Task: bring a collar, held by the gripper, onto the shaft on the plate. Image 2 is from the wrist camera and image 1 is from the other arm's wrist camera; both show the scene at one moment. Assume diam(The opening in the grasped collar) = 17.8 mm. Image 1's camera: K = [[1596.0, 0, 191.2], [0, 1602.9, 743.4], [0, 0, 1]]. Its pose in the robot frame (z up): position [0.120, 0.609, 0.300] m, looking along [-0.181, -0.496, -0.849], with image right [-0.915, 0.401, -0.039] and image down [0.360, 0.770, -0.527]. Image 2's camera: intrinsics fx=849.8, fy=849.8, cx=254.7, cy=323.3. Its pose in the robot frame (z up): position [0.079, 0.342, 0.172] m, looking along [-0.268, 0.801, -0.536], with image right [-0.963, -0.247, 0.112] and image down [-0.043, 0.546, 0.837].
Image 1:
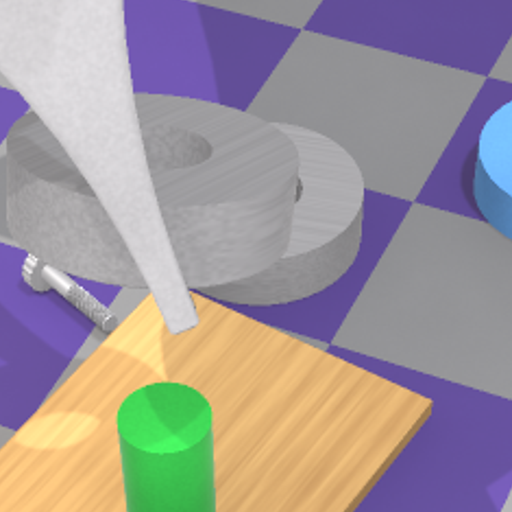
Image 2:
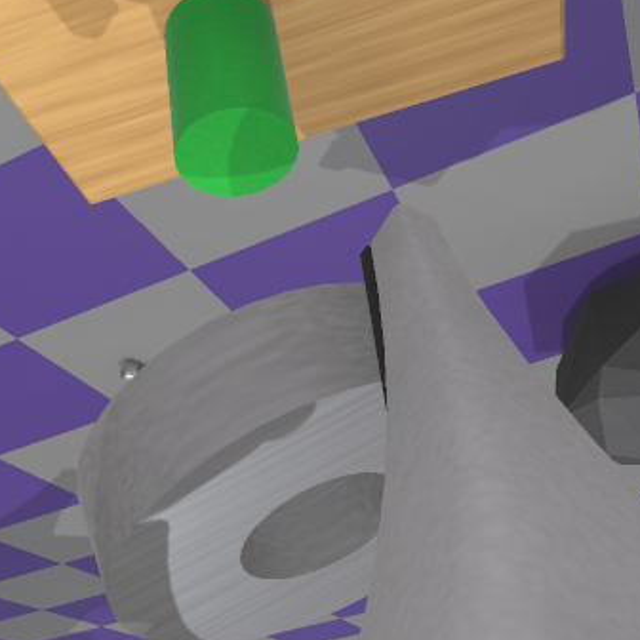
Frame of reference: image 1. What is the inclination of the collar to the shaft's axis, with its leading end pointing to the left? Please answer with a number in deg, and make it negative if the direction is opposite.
7
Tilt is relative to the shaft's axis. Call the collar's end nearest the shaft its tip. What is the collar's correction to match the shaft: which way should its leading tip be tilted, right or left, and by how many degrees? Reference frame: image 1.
Right, 7 degrees
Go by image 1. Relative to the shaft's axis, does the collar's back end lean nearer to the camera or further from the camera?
Further
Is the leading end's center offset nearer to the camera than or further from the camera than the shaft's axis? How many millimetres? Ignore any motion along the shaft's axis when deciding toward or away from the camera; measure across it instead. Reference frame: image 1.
Further, 0.2 mm
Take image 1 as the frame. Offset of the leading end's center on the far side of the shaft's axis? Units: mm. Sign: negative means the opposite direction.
0.2
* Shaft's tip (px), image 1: [164, 417]
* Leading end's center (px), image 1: [149, 226]
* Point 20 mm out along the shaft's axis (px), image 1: [158, 332]
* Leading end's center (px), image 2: [275, 433]
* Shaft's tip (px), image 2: [236, 154]
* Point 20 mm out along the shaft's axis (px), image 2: [253, 273]
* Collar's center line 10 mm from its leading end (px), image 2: [312, 508]
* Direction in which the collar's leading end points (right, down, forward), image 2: [-0.37, -0.68, 0.63]
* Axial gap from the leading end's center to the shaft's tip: 41.8 mm
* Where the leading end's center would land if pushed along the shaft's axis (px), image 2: [236, 153]
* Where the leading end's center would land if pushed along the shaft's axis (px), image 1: [163, 416]
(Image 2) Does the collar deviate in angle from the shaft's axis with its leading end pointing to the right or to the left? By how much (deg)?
Left, 16°
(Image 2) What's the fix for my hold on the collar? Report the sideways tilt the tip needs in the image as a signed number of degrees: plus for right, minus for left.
16°
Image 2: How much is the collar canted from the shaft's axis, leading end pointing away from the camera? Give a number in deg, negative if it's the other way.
9
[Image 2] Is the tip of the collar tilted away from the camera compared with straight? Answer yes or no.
yes
